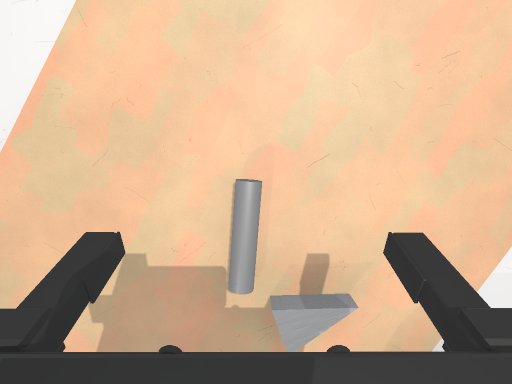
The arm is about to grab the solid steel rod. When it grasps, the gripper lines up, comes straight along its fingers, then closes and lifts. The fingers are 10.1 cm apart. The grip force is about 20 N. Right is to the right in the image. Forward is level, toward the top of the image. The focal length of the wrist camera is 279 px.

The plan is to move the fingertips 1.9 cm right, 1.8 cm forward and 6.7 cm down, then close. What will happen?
It slips out as the fingers close.

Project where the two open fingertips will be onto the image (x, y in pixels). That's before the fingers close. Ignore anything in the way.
(204, 179) and (368, 180)

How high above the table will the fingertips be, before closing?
0.9 cm

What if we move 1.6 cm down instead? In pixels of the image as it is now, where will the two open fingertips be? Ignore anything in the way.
(140, 230) and (368, 231)

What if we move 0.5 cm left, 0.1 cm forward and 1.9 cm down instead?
(130, 226) and (354, 226)

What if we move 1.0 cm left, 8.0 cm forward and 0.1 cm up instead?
(78, 18) and (372, 19)

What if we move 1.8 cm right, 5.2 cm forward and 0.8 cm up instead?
(157, 97) and (460, 98)

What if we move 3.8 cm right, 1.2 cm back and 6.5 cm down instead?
(235, 229) and (397, 229)

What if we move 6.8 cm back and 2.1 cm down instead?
(151, 362) and (357, 362)

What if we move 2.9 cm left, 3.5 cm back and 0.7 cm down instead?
(67, 317) and (305, 317)

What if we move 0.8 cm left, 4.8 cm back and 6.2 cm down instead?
(162, 285) and (323, 285)
